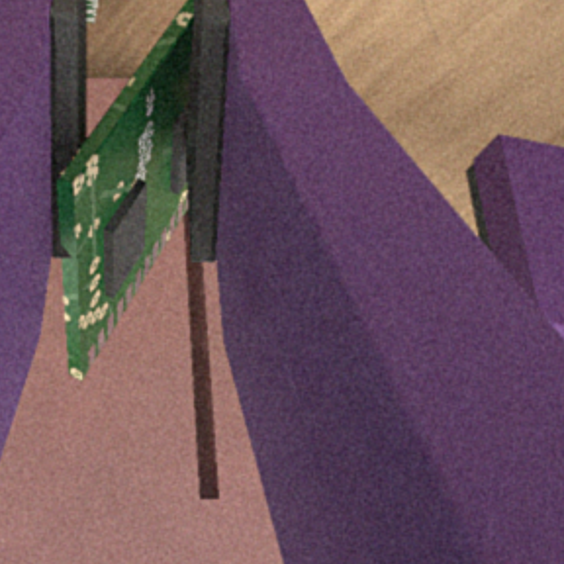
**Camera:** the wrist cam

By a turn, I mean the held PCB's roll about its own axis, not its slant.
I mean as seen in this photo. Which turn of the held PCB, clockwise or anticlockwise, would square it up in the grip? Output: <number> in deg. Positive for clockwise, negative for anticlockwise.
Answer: -27
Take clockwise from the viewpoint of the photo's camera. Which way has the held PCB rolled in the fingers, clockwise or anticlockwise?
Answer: clockwise
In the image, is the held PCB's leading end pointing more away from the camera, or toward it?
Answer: away
